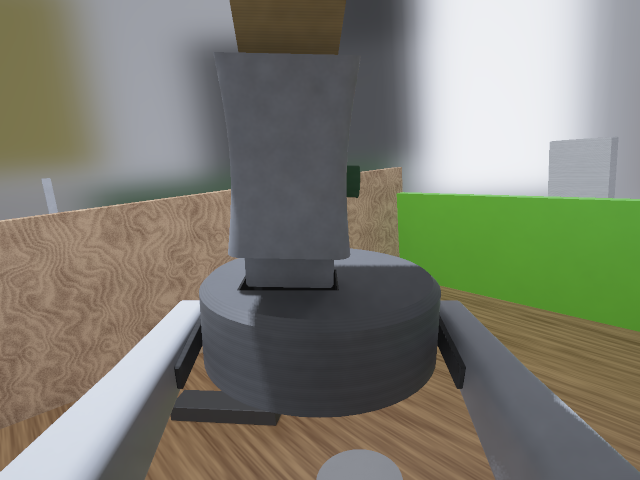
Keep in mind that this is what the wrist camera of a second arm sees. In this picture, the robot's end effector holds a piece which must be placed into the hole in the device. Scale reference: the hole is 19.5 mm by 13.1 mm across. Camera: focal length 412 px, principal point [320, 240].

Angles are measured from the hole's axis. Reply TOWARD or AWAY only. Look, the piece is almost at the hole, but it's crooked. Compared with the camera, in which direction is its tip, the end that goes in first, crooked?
AWAY

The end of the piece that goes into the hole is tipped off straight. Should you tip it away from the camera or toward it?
toward

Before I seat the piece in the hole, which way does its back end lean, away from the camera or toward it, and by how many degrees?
Toward the camera, by 10 degrees.
